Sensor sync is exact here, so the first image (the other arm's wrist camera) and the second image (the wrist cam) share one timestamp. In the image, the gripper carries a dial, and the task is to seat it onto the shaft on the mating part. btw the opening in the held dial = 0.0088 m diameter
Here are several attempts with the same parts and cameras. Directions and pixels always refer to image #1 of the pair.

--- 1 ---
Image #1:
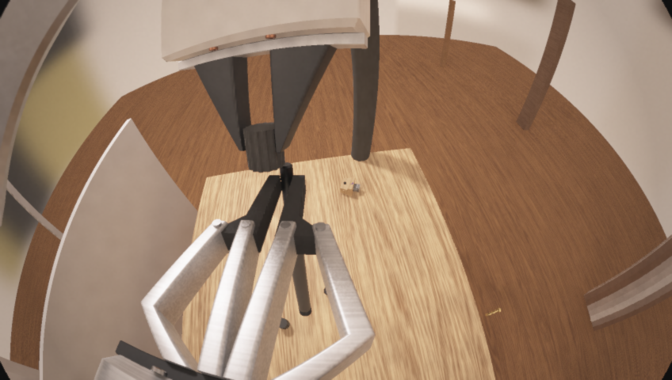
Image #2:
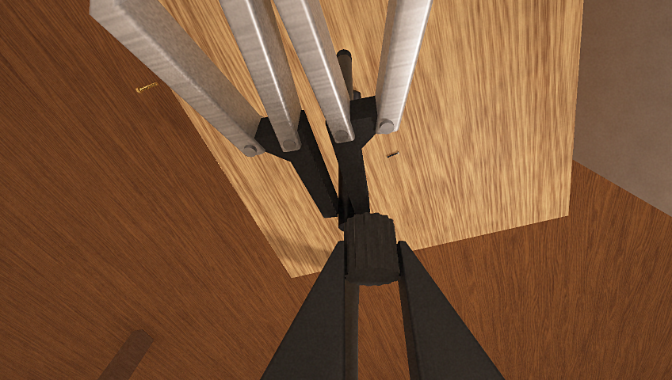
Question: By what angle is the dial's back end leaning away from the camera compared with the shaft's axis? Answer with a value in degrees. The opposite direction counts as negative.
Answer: -1
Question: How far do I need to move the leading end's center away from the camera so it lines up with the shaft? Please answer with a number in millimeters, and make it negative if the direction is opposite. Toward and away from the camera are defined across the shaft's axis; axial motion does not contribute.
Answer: 1.2
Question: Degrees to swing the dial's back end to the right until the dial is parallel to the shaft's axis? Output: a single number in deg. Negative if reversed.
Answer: 0
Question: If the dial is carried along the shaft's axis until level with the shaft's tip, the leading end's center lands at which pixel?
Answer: (267, 167)
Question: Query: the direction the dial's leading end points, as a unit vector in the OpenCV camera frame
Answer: [0.00, 0.87, 0.49]

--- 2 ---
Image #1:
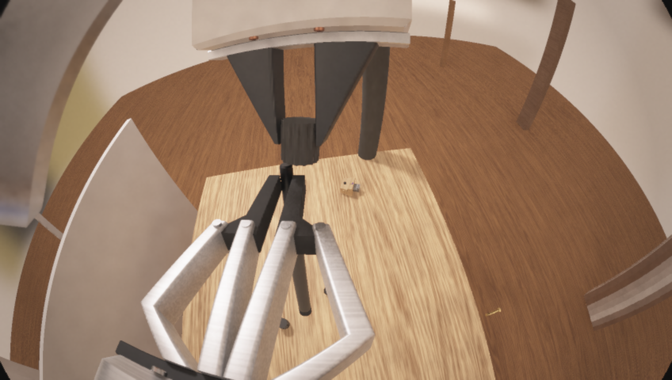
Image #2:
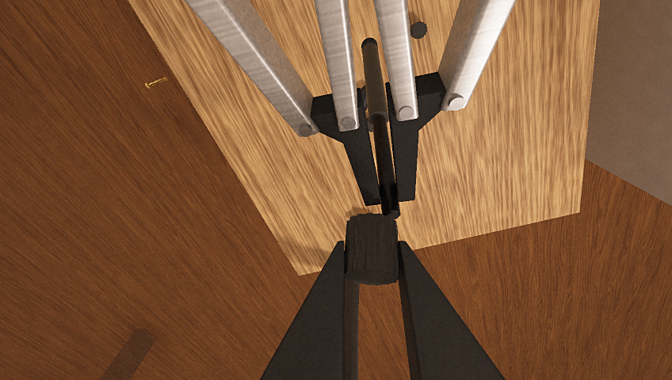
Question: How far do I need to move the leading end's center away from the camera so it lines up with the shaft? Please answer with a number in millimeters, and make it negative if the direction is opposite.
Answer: 3.5
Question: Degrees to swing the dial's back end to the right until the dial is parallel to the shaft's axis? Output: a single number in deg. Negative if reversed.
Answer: -5
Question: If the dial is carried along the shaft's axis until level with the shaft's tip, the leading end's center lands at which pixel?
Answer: (300, 165)
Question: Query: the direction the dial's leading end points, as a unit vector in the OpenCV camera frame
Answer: [-0.09, 0.89, 0.46]
